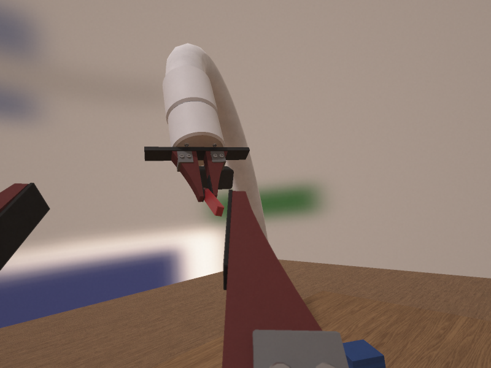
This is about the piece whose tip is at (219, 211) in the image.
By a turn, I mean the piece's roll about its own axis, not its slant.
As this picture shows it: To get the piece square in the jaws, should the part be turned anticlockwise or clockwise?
anticlockwise
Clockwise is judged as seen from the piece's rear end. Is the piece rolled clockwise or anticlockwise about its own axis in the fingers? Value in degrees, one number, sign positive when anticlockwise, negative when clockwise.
15
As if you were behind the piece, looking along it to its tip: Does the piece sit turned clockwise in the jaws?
no
